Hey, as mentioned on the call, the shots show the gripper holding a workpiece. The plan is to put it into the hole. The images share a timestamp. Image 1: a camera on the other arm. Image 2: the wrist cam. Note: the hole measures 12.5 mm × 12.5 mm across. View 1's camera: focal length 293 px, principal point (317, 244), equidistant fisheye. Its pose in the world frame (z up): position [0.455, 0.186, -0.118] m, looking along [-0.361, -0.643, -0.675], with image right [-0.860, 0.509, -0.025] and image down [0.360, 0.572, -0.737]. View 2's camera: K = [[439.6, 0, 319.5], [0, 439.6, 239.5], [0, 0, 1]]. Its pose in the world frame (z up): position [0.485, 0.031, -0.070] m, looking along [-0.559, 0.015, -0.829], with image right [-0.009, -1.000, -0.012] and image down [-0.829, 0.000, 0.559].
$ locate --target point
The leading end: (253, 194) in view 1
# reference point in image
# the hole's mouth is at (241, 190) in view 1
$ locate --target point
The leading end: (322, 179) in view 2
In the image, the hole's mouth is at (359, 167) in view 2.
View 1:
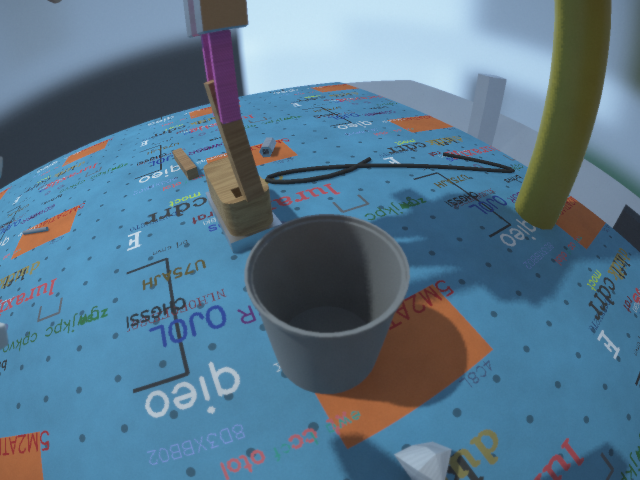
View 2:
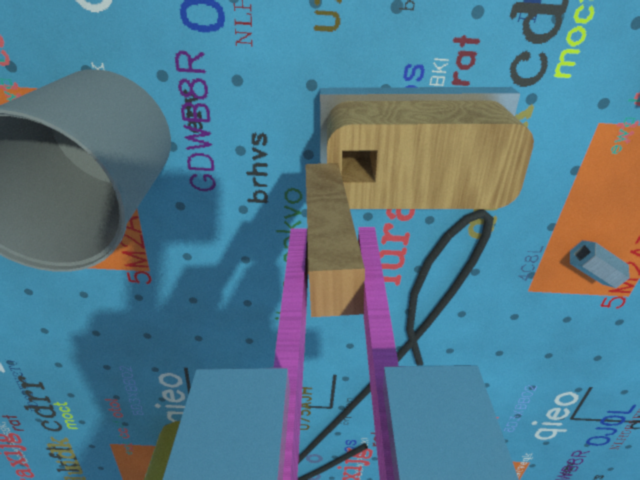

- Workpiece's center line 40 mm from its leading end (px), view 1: (233, 136)
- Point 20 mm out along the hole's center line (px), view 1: (236, 163)
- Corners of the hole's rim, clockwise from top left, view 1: (230, 189), (247, 183), (253, 191), (236, 197)
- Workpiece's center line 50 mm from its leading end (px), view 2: (330, 241)
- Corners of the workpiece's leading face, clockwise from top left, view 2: (305, 164), (338, 162), (338, 193), (307, 194)
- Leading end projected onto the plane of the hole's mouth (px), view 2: (322, 175)
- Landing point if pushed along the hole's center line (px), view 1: (253, 198)
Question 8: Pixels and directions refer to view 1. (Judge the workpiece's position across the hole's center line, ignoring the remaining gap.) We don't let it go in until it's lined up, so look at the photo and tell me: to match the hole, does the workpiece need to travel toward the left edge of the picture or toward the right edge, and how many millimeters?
Toward the left edge, 6.6 mm
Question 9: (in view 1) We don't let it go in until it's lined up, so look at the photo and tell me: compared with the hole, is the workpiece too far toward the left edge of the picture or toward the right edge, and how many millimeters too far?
Toward the right edge, 6.6 mm
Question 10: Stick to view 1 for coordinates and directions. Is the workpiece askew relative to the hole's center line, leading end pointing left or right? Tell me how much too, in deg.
Right, 8 degrees
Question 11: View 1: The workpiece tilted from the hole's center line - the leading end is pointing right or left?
Right
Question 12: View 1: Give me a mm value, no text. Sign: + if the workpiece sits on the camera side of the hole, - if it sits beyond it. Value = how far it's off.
12.1
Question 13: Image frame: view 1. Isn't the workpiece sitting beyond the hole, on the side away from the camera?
No
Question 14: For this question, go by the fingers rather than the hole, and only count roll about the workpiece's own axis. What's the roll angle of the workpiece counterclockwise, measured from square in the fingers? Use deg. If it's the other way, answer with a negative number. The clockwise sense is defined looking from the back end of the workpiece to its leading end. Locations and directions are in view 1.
0
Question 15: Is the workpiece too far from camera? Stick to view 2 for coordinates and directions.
Yes
